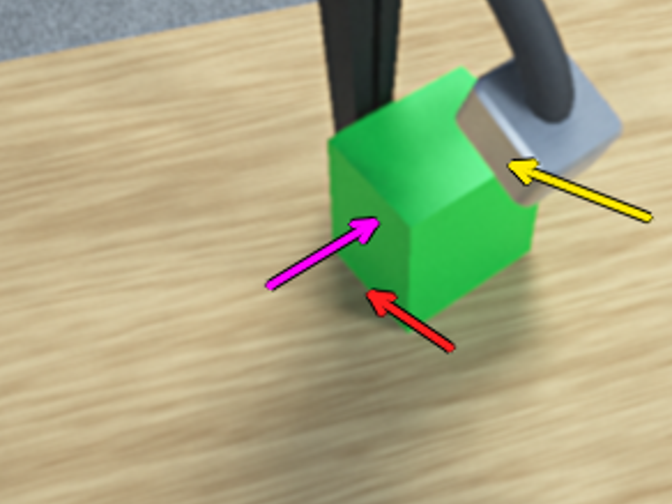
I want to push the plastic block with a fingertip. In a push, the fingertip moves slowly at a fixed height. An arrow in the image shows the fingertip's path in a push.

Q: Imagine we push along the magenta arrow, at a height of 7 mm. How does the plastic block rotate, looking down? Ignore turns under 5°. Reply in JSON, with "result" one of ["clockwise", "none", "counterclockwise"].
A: {"result": "clockwise"}
